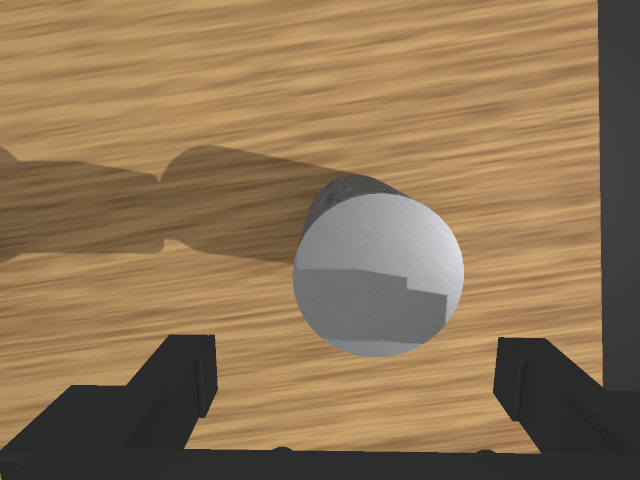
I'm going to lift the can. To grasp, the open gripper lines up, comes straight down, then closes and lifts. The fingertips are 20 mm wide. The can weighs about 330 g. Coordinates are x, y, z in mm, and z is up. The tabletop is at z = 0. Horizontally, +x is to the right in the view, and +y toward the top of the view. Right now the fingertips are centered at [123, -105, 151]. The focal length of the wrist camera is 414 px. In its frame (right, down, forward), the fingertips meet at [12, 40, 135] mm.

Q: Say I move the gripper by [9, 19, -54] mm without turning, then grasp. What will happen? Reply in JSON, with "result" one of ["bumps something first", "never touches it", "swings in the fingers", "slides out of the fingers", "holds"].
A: {"result": "holds"}

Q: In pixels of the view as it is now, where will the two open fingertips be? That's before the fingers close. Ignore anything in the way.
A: [266, 263] and [471, 264]
